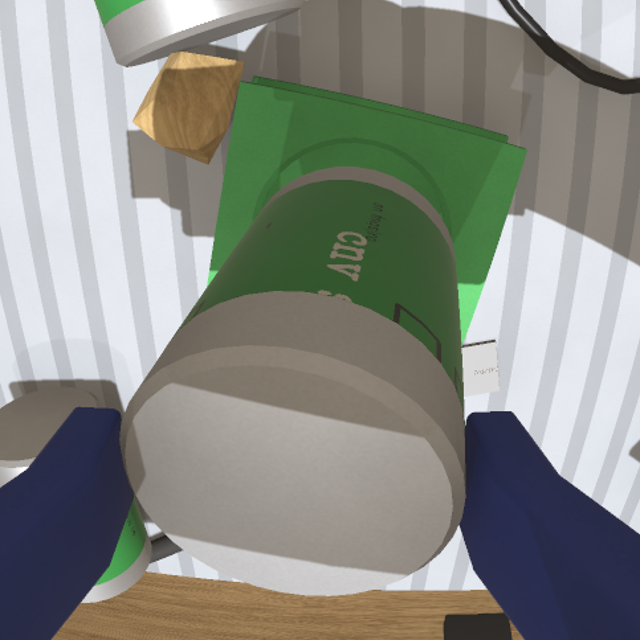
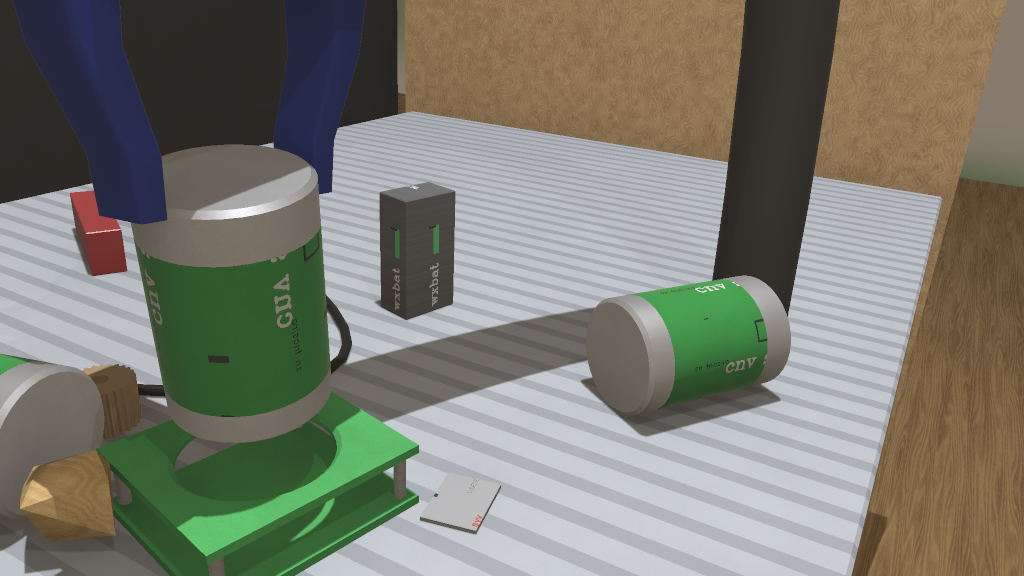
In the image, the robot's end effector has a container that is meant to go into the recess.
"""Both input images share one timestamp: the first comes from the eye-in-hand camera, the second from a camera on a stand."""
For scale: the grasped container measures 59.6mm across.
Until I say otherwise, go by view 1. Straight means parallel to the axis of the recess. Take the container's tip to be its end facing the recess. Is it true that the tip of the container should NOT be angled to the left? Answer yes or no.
no
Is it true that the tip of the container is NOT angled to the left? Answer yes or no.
yes
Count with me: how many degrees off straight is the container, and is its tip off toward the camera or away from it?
4 degrees, toward the camera.
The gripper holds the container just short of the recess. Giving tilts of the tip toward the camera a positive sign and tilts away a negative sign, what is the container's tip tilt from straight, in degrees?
+4°
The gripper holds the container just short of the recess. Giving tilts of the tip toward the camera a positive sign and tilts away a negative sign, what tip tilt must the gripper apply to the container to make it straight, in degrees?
-4°
